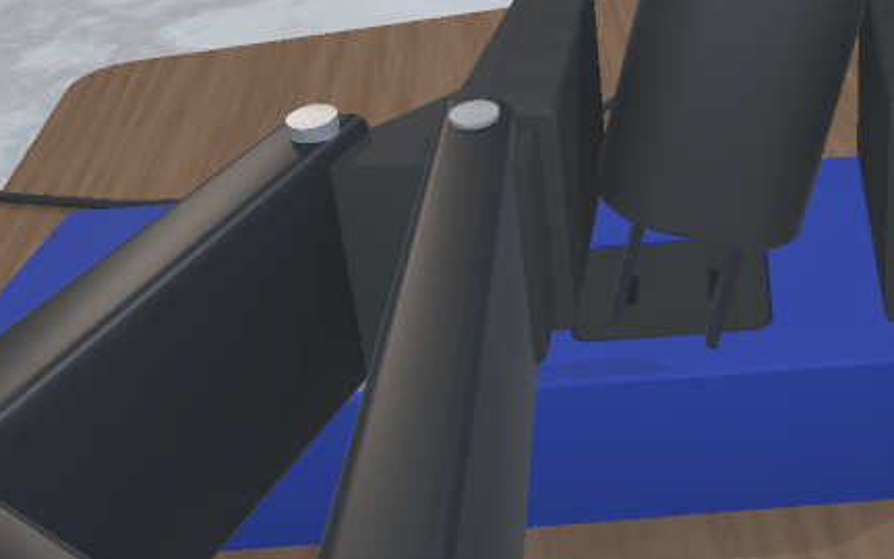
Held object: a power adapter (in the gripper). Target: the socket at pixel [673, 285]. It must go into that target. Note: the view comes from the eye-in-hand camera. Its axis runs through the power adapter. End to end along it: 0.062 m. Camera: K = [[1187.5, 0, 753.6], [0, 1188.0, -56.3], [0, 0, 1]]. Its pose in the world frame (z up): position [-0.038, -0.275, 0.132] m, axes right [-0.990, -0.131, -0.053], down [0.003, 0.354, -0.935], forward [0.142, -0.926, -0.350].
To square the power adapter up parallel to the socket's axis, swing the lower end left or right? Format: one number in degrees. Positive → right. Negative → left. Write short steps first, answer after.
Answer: Lower end at x=663, y=325
30 mm back along its center line: x=720, y=112
If it were straight, that would be at x=642, y=119
The difference has a component of 78.9 px right
At about 8.26 px/mm, that's 78.9 / 8.26 = 9.6 mm
Its tail end leans asin(9.6 / 30) = 19° that way, so its lower end points left
Final answer: 19
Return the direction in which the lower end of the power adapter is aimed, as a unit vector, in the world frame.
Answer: [0.29, 0.17, -0.94]
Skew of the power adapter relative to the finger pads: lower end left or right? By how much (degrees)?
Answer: Left, 16°
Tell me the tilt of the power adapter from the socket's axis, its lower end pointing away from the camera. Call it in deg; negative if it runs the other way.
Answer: -5
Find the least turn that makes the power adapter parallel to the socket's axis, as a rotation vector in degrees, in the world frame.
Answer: [-10, 17, 0]
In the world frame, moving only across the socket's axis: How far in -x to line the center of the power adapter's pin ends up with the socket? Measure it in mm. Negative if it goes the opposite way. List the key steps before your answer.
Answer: Move right ≈ 1.9 mm, along [-0.97, -0.26, 0.00]
Move away from the camera ≈ 19.9 mm, along [0.26, -0.97, 0.00]
x: 1.9 × -0.97 + 19.9 × 0.26 = 3.3 mm
Final answer: -3.3
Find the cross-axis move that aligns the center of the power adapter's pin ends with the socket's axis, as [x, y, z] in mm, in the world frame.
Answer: [3.3, -19.7, 0.0]
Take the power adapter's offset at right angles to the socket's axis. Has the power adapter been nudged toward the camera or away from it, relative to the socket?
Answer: Toward it
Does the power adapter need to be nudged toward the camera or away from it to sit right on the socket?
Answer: Away from it
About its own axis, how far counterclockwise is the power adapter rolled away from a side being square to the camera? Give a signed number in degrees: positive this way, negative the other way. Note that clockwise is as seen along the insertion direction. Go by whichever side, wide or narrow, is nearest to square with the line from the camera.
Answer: 5
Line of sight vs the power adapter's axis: 59°
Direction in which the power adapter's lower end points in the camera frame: [-0.25, 0.94, 0.22]
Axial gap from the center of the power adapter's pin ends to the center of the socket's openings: 8.6 mm
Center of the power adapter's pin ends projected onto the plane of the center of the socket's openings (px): x=668, y=379
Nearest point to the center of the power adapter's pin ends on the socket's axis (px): x=668, y=235
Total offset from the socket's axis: 20.0 mm
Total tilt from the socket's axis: 19°
